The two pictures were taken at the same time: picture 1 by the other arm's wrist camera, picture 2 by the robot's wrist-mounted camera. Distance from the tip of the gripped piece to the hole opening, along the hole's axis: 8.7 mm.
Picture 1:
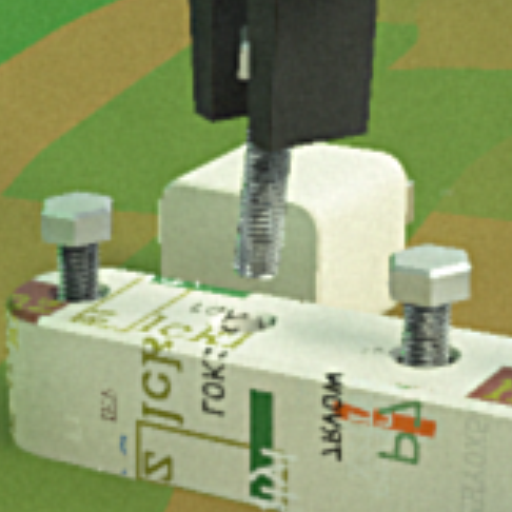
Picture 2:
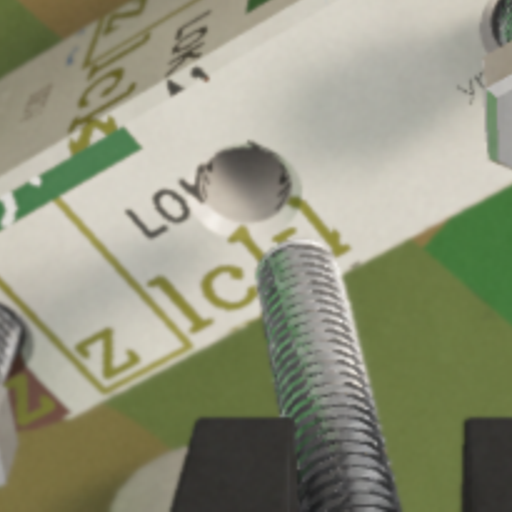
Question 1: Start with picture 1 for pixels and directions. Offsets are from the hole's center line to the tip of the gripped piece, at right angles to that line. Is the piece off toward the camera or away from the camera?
toward the camera
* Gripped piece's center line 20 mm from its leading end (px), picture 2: [343, 488]
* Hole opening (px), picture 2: [244, 192]
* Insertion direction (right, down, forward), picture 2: [0.00, -0.42, 0.91]
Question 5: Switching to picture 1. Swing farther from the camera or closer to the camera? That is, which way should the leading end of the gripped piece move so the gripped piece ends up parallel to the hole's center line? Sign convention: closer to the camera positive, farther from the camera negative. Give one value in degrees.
10
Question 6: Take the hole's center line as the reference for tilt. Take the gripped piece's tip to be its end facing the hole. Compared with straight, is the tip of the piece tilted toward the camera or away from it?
The tip is tilted 10° away from the camera.
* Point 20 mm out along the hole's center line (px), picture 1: [243, 176]
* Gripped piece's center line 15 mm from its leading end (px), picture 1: [267, 165]
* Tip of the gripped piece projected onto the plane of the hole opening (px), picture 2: [302, 196]
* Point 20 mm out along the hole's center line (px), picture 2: [217, 380]
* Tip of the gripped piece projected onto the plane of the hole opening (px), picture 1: [255, 332]
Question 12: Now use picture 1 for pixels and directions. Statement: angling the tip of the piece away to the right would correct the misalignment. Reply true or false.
true
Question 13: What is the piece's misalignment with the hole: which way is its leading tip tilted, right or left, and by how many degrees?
Left, 5 degrees
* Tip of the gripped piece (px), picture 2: [296, 270]
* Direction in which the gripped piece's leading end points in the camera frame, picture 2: [-0.19, -0.41, 0.89]
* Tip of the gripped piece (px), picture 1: [255, 269]
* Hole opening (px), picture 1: [243, 321]
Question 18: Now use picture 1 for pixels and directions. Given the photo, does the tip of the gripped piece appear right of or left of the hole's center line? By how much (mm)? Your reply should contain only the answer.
Right, 2 mm
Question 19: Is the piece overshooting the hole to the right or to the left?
right
